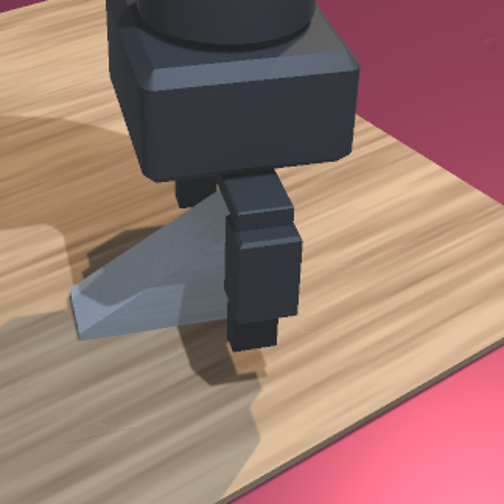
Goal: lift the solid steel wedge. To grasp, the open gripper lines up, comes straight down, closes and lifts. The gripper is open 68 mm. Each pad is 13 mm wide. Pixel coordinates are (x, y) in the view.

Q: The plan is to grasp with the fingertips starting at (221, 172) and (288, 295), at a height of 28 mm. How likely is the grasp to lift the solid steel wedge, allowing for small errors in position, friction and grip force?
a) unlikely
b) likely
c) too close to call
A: b
